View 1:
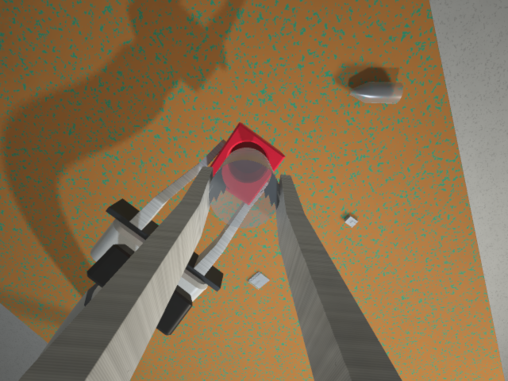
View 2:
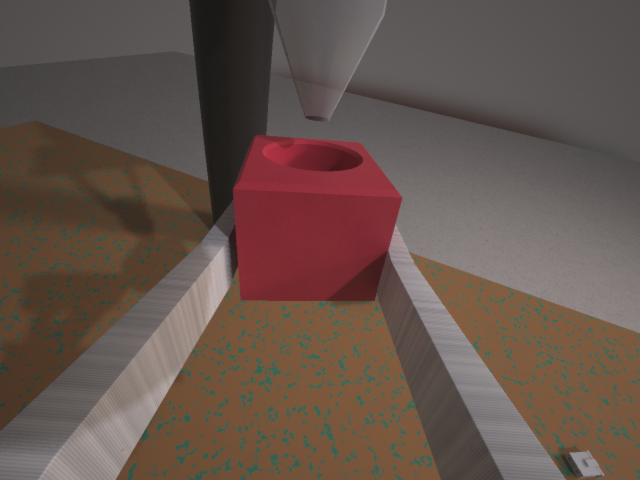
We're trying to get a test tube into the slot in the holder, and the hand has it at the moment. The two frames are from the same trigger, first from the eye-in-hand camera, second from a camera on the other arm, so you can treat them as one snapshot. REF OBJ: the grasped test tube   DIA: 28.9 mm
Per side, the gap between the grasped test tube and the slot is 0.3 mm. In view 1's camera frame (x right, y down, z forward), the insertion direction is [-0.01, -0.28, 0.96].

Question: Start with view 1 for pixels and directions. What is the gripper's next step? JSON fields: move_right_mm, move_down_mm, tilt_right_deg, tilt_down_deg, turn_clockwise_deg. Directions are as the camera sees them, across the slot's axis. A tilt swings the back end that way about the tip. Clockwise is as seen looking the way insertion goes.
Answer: {"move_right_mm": -0.1, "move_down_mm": -0.1, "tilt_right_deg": 0, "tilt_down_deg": 0, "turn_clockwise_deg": 0}
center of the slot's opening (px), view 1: (247, 162)
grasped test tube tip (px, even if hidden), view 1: (247, 164)
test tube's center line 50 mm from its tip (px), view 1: (245, 183)
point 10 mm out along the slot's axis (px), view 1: (247, 164)
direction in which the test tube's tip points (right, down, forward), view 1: [-0.01, -0.28, 0.96]
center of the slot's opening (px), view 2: (313, 153)
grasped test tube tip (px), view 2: (317, 118)
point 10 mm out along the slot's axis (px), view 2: (316, 120)
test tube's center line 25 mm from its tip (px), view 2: (326, 13)
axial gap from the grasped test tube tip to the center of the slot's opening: 10.5 mm
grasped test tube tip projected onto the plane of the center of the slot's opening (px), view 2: (314, 153)
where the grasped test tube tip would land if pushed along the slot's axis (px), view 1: (247, 162)
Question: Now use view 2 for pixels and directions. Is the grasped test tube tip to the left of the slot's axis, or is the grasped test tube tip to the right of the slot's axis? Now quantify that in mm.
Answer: right, 0.2 mm
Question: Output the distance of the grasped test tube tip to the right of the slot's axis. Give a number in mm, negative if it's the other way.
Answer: 0.2
